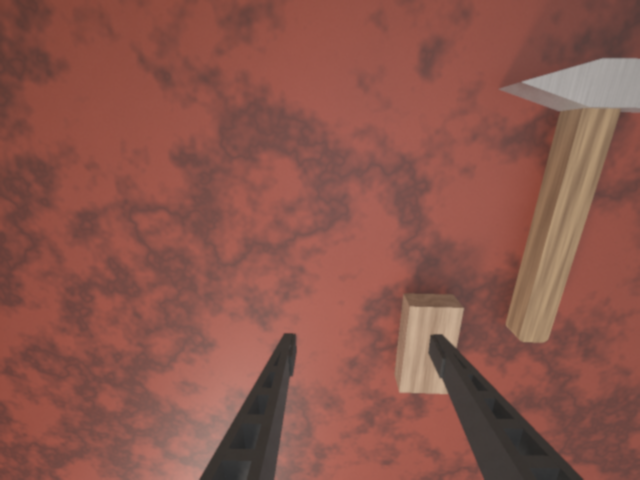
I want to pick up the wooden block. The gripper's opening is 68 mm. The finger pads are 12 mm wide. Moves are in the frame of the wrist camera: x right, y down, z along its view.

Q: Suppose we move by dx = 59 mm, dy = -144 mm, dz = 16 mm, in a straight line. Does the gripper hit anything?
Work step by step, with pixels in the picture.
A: Path of the gripper's tip: [362, 342] to [462, 80]
Height above the table: 77 mm to 13 mm
After 144 mm, a finger hits the hammer at [535, 86].
Answer: Yes

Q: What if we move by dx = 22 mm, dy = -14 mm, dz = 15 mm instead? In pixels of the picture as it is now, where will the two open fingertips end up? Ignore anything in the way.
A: [336, 308] and [457, 309]

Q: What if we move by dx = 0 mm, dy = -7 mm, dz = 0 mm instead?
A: [296, 328] and [428, 329]
